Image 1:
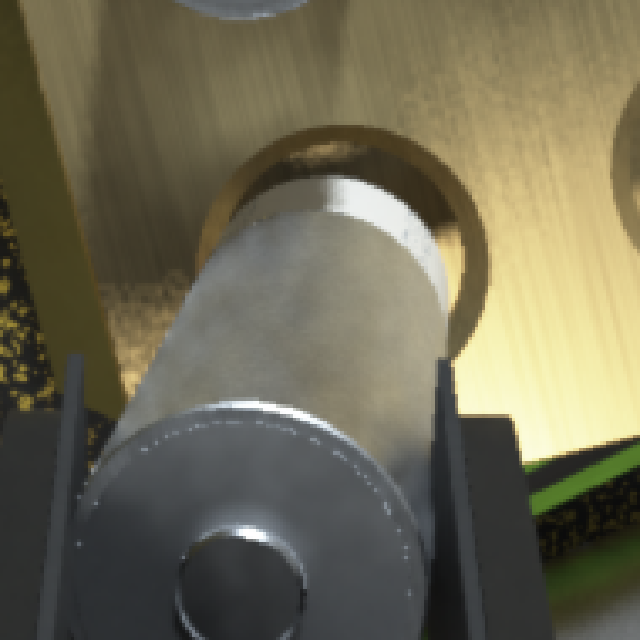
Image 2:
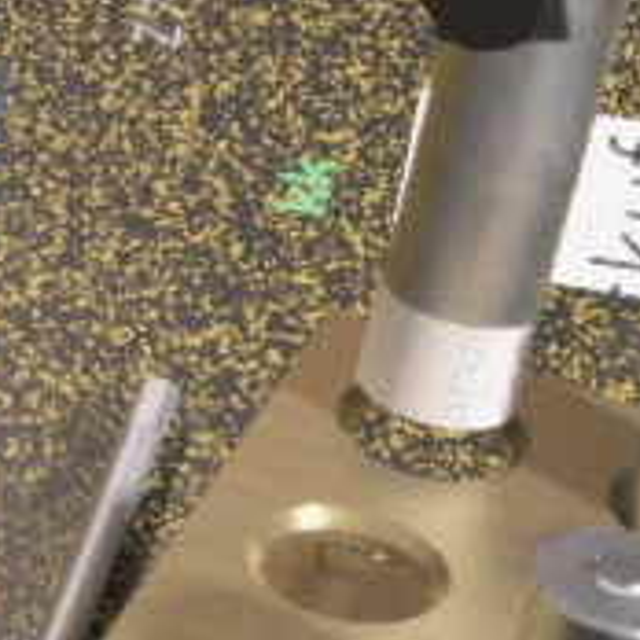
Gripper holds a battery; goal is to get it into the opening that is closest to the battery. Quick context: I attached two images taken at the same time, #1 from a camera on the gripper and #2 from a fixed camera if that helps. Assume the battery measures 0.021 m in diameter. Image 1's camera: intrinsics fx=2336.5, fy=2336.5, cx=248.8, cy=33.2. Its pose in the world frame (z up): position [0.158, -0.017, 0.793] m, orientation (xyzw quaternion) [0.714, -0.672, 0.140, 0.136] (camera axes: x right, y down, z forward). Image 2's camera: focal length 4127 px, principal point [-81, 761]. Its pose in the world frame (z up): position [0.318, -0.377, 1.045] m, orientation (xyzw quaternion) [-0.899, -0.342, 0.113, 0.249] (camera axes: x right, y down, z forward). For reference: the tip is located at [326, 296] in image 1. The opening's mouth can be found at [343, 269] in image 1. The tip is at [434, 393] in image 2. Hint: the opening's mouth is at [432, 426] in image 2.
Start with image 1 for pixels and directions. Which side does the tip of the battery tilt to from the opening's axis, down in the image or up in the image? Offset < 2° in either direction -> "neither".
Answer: neither

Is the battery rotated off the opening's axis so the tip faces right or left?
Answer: right

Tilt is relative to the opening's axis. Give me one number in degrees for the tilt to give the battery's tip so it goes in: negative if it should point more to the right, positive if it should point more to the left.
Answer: +6°

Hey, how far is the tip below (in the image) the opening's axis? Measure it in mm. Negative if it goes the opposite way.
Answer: 1.6

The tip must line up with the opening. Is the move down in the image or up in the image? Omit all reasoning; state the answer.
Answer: up
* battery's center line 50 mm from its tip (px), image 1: [274, 476]
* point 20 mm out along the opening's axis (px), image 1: [354, 322]
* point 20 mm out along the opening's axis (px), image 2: [463, 295]
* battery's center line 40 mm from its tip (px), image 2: [510, 111]
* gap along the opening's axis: 3.8 mm
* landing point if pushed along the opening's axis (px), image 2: [428, 417]
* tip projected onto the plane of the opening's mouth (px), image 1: [325, 286]

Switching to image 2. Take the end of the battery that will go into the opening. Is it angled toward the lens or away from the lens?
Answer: Toward the lens

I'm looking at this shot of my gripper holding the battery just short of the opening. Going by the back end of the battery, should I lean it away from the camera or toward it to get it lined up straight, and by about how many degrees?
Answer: Toward the camera, 6°
